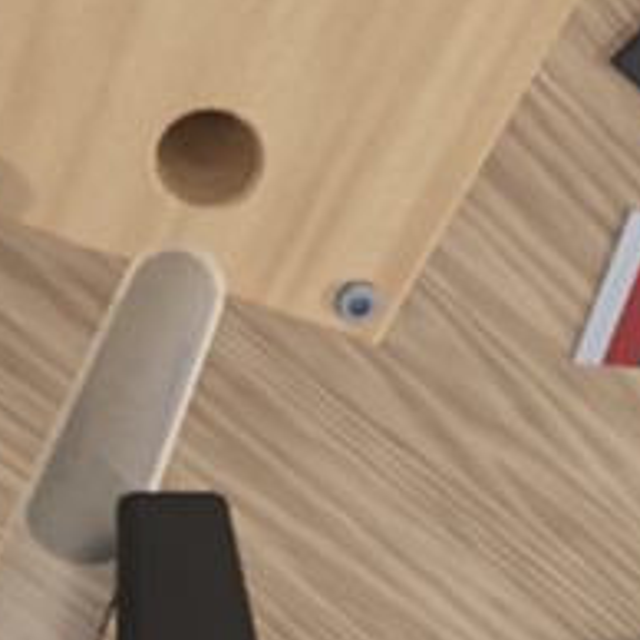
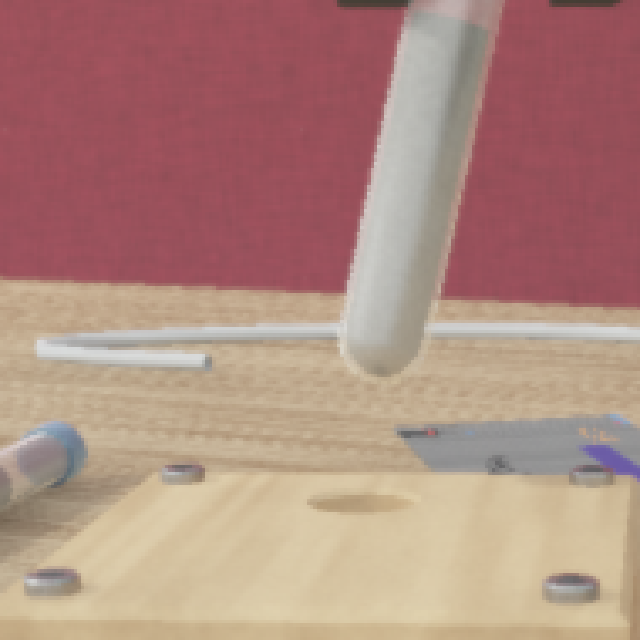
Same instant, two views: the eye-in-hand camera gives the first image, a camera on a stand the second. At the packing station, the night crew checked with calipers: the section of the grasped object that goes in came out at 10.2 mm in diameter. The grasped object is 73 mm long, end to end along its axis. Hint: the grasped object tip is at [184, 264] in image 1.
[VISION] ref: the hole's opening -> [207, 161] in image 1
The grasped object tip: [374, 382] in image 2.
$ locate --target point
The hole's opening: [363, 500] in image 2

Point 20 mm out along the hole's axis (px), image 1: [219, 250]
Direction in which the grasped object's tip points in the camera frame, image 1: [0.26, -0.63, 0.74]
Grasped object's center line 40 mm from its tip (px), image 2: [450, 27]
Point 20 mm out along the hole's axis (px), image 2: [357, 321]
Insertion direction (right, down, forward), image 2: [0.01, 0.96, 0.26]
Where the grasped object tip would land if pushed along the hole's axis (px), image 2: [377, 487]
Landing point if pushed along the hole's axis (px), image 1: [179, 211]
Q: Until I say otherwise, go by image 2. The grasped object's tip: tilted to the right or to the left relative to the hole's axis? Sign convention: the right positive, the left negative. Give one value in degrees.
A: -14
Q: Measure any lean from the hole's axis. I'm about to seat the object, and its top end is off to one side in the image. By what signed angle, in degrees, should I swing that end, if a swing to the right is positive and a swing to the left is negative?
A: -14°
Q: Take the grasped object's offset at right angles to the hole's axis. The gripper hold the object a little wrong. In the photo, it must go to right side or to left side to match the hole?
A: Left side
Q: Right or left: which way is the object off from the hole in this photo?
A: It's off to the right.
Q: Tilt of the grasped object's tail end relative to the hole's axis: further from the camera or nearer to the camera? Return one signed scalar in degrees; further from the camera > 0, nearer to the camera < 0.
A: 7
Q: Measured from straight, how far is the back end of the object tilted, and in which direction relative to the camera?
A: 7°, away from the camera
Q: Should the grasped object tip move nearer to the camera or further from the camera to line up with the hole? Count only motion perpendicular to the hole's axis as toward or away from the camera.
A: Nearer
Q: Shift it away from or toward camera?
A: Toward
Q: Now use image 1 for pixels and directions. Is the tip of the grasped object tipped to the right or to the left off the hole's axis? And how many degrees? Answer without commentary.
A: Right, 15°
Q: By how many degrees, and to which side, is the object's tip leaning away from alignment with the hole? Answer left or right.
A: 15 degrees, right
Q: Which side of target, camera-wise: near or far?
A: Far.
